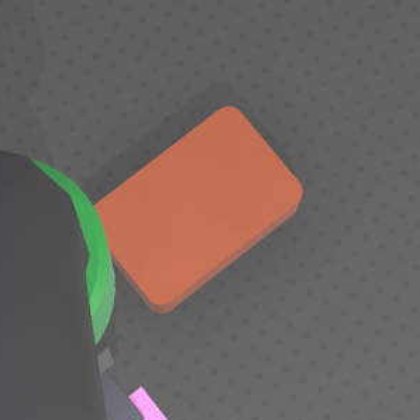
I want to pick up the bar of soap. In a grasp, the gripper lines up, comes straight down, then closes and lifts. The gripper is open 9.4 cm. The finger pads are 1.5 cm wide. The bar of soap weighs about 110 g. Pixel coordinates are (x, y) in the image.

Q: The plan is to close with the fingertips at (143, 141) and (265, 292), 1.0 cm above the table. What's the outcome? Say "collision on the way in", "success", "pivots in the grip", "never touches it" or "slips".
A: success
